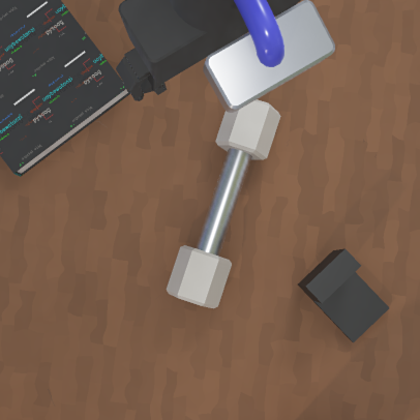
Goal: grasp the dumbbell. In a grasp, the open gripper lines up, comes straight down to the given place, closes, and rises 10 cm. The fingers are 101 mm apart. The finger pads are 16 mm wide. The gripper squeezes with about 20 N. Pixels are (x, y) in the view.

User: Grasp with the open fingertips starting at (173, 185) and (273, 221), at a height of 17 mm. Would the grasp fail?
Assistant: No
